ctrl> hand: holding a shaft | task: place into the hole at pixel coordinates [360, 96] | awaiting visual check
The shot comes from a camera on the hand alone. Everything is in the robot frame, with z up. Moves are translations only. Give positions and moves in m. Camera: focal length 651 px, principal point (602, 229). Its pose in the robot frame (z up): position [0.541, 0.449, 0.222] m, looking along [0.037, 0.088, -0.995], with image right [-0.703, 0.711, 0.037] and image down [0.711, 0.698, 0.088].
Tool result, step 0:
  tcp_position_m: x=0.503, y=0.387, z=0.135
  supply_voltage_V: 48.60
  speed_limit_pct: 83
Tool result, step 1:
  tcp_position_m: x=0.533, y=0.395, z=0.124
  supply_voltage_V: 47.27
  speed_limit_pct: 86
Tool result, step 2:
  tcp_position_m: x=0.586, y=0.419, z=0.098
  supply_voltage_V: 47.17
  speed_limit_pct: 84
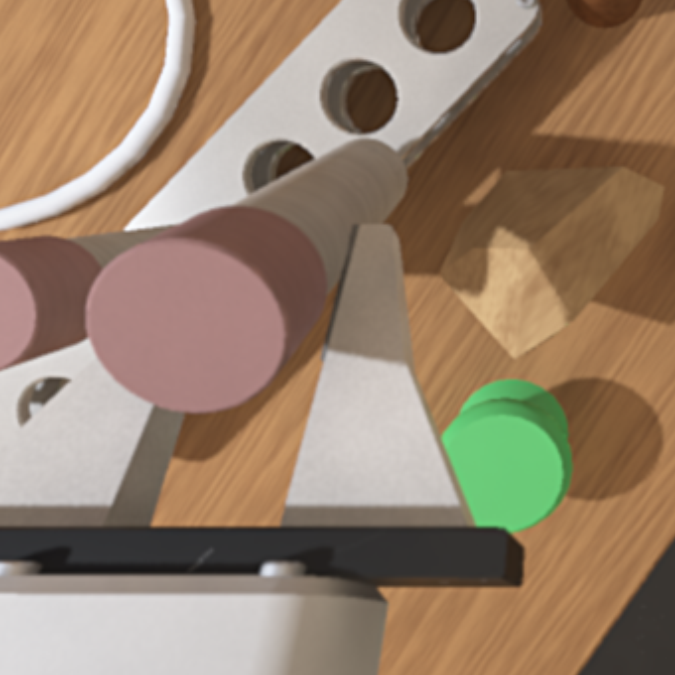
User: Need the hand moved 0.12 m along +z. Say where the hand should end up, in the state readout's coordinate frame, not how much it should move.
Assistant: x=0.586, y=0.419, z=0.218
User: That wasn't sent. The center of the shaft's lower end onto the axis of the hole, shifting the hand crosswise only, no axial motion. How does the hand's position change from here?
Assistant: x=-0.013, y=-0.020, z=0.000
